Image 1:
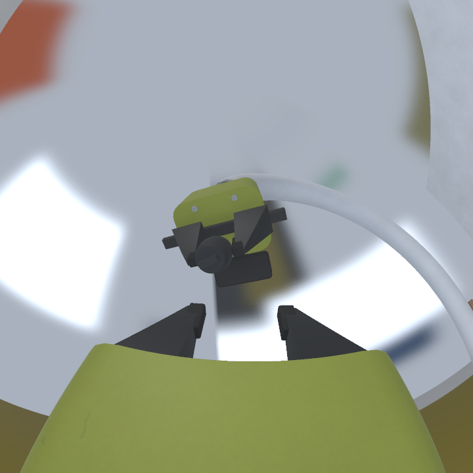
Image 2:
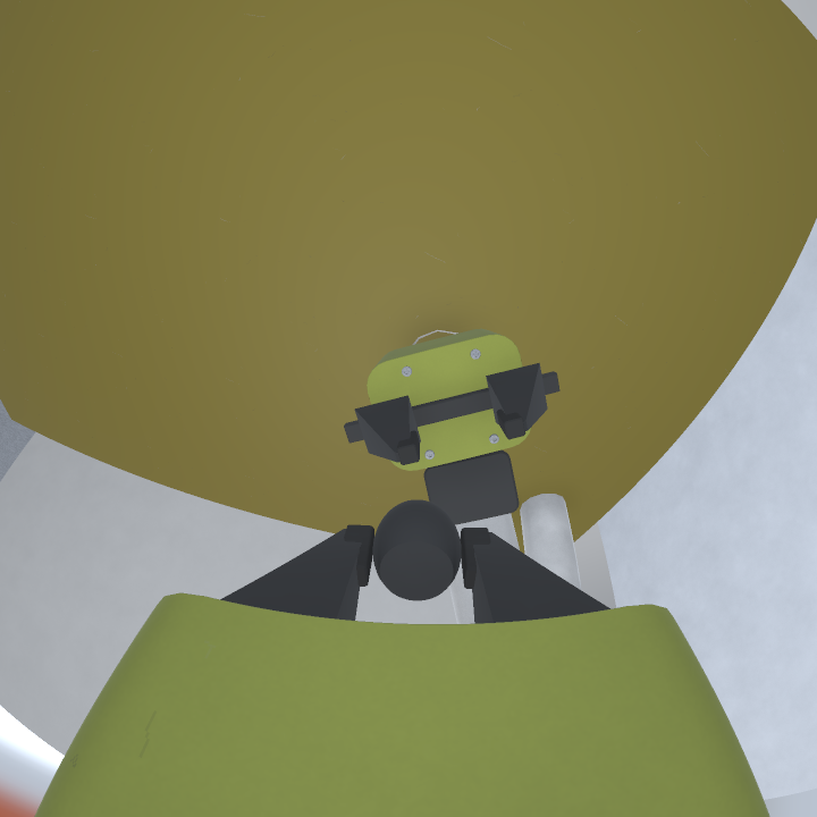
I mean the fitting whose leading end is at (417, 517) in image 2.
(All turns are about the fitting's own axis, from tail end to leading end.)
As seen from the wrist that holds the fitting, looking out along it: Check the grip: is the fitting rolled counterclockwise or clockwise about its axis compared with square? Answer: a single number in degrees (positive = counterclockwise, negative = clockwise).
-12.4
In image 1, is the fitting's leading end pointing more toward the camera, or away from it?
Toward
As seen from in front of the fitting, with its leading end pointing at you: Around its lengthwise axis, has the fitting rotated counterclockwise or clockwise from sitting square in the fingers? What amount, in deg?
12.4° counterclockwise
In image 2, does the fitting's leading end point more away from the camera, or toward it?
Away
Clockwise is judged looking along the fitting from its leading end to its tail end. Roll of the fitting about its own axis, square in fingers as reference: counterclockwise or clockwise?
Counterclockwise
